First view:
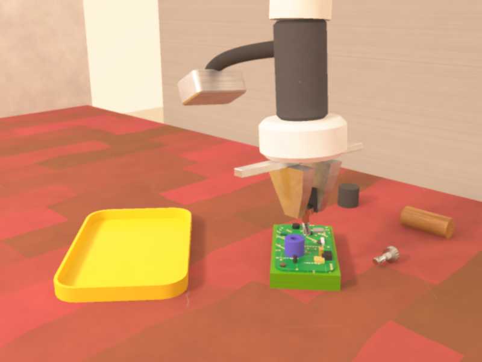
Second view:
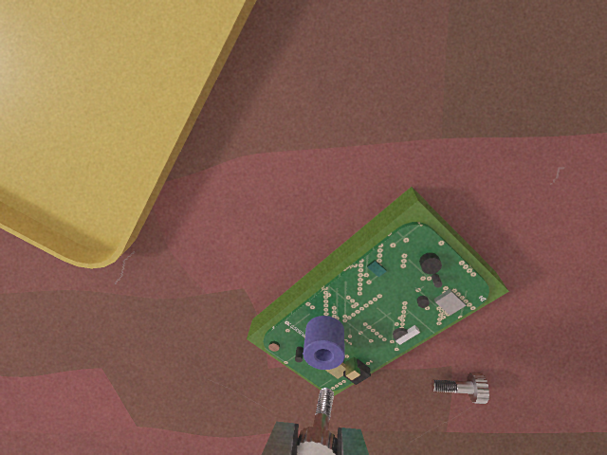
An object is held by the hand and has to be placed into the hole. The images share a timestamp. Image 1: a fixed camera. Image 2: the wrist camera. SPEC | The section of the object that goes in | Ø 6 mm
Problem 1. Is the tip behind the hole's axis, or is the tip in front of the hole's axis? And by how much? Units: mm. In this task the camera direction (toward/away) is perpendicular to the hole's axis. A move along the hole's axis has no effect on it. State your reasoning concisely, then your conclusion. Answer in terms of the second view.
The second view: tip at [326, 392], hole at [323, 356]
The first view: tip at [306, 233], hole at [294, 237]
Let g be the gap along the axis, d the offset away from the second view's camera, and s the offset to the right in the second view
s ≈ 1.9 mm
In the second view it looks 13.9 mm out along the axis: 0.75 g + 0.66 d - 0.01 s = 13.9
In the first view it looks 3.9 mm out along the axis: 0.91 g - 0.3 d + 0.28 s = 3.9
Solving: g = 7.8 mm, d = 12.3 mm
=> Behind, 12.3 mm

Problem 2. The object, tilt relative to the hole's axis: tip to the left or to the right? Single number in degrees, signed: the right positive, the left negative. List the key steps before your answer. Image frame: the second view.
Tip at [326, 392]
20 mm back along its center line: [318, 439]
If it were straight, that would be at [325, 441]
The difference has a component of 7.0 px to the left
At about 2.77 px/mm, that's 7.0 / 2.77 = 2.5 mm
Its rear end leans asin(2.5 / 20) = 7° that way, so its tip points to the right
=> 7

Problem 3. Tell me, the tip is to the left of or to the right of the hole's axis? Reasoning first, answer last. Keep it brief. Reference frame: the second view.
Tip at [326, 392], hole at [323, 356]
Gap along the axis ≈ 7.7 mm
Pushed straight in, it lands at [327, 376]
Its miss has a component of 4.5 px to the right
Scale that way ≈ 2.38 px/mm
Offset = 4.5 / 2.38 = 1.9 mm
=> Right

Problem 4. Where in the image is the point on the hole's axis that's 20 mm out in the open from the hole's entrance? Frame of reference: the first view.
[295, 216]

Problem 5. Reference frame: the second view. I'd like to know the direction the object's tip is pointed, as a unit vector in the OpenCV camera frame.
[0.21, -0.46, 0.86]

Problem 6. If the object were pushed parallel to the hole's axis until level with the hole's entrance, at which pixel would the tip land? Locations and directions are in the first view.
[306, 242]

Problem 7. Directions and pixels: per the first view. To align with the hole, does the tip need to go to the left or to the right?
Left

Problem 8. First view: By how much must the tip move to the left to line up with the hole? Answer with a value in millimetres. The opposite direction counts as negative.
10.0

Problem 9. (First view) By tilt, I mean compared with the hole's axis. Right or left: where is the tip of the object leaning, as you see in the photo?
right
